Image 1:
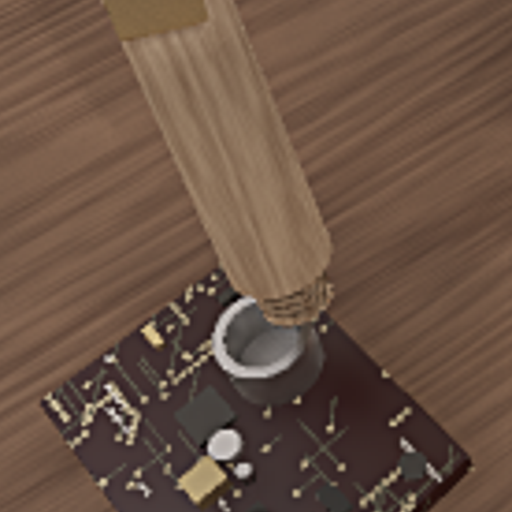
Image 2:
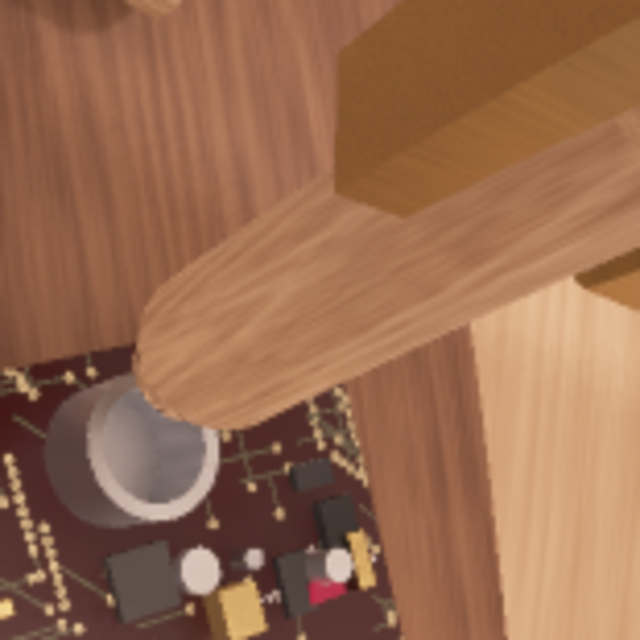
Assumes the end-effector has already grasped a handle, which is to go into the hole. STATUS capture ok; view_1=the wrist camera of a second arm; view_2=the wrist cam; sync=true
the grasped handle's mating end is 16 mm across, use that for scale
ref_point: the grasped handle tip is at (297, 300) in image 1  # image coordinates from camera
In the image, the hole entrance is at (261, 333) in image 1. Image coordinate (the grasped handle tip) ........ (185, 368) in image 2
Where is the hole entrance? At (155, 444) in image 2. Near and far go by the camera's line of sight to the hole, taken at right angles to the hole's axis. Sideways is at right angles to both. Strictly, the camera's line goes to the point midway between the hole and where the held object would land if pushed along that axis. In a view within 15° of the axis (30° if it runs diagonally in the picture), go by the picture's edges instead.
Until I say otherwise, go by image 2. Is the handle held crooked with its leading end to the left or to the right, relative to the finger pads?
right
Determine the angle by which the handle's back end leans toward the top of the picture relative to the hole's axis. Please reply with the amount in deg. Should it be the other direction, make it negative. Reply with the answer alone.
5
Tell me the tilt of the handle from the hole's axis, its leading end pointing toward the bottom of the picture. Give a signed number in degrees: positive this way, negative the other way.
5
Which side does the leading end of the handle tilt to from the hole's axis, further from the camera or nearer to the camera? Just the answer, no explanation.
further
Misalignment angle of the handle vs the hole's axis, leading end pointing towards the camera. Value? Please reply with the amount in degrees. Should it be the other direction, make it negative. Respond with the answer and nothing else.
-11
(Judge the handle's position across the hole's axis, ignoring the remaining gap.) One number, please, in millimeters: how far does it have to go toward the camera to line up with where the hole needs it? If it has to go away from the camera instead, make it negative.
+4.0 mm
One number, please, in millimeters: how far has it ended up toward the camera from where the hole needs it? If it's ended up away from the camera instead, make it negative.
-4.0 mm
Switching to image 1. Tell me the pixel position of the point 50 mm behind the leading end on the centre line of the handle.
(216, 112)
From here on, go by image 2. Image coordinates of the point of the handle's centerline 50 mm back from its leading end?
(354, 269)
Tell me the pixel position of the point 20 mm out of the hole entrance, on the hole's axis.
(235, 425)
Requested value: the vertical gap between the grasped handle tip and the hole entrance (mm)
6.9 mm
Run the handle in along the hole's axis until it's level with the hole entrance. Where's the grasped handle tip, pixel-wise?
(159, 376)
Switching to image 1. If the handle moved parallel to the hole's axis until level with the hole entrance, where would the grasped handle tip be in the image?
(305, 316)
